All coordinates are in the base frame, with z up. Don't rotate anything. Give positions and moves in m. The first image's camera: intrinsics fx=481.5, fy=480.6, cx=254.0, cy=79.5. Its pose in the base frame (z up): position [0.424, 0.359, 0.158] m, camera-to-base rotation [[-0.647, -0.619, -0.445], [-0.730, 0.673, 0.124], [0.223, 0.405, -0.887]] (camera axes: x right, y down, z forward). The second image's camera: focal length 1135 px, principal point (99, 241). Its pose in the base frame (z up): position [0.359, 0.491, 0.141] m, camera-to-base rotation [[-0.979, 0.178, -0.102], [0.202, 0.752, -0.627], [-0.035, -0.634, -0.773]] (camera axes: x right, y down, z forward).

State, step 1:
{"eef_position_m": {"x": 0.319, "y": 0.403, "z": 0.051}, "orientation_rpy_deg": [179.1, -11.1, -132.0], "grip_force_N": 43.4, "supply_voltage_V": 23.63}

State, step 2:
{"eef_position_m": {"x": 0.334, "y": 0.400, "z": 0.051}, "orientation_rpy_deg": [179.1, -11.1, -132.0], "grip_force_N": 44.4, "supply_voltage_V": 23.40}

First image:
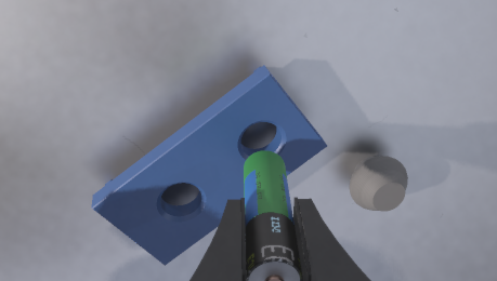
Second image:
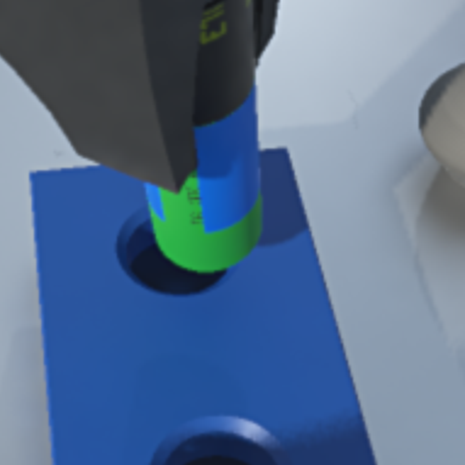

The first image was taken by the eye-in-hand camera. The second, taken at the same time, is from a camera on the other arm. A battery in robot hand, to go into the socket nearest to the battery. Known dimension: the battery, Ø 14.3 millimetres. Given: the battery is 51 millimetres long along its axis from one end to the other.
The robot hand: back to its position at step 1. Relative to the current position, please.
{"x": -0.015, "y": 0.003, "z": 0.000}
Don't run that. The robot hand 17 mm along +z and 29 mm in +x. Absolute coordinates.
{"x": 0.363, "y": 0.400, "z": 0.068}
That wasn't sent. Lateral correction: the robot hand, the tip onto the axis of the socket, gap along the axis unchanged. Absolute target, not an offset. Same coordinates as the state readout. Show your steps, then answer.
Now at {"x": 0.334, "y": 0.400, "z": 0.051}
Move by {"x": 0.003, "y": -0.004, "z": 0.000}
x: 0.334 + 0.003 = 0.337
y: 0.400 - 0.004 = 0.396
z: 0.051 + 0.000 = 0.051
Answer: {"x": 0.337, "y": 0.396, "z": 0.051}
